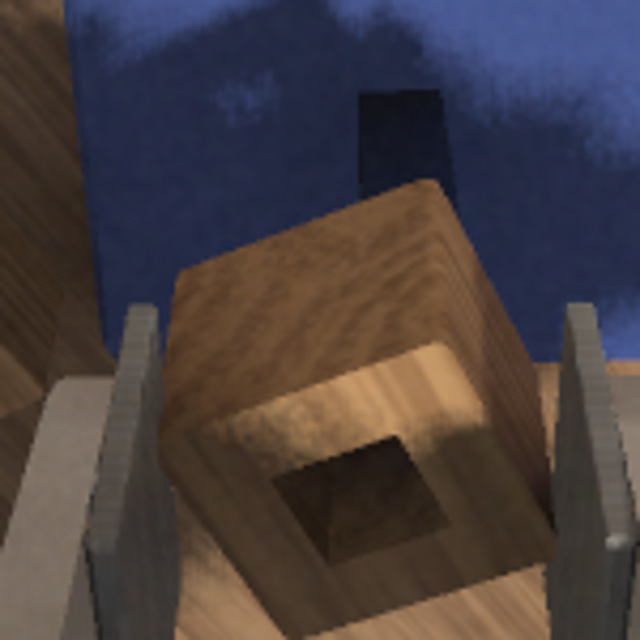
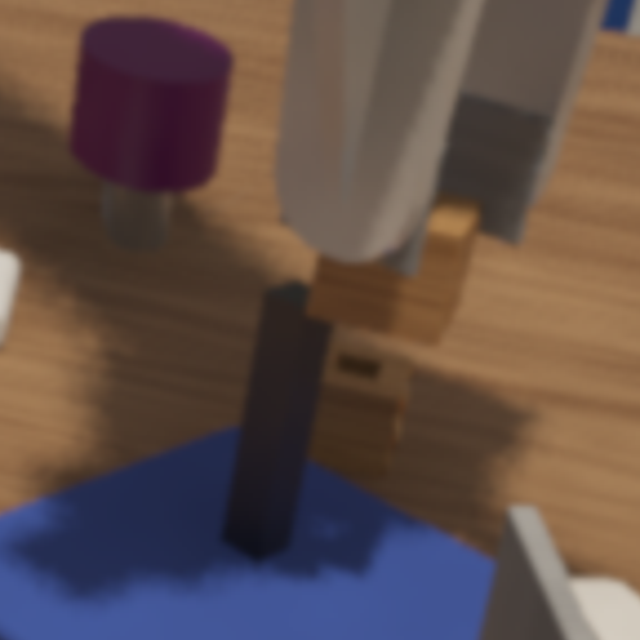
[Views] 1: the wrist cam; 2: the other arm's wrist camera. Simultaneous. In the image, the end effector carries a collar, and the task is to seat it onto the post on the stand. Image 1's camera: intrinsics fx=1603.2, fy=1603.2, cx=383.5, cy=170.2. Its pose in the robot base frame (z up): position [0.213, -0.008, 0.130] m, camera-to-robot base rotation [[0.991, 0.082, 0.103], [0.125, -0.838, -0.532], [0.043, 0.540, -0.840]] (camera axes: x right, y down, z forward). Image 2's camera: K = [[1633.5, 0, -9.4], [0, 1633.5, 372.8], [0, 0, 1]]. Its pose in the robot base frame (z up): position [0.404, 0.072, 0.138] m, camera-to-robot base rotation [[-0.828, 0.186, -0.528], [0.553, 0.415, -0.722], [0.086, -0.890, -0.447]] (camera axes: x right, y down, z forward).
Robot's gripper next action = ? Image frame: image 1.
Roll the collar 24.6° clockwise, as seen from its rear end. Move the collar 4.4 mm right and 11.9 mm to the far side. Then slide it straight on.

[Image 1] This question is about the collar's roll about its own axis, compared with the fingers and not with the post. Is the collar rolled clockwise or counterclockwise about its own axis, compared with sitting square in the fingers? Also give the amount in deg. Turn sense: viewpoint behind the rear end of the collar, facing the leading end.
Counterclockwise, 24.6°

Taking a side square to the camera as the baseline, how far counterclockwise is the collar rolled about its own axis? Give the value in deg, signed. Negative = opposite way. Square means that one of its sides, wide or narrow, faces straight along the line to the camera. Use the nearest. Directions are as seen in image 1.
+24.6
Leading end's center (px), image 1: (361, 325)
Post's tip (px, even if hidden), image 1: (430, 442)
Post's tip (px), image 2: (301, 293)
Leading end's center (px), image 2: (383, 311)
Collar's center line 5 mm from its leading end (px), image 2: (390, 280)
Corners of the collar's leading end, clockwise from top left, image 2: (335, 276), (460, 306), (436, 349), (304, 316)
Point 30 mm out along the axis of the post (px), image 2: (336, 105)
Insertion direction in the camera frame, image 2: [-0.09, 0.89, 0.45]
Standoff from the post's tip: 0.5 mm
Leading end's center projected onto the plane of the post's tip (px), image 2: (383, 314)
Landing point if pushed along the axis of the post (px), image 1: (360, 321)
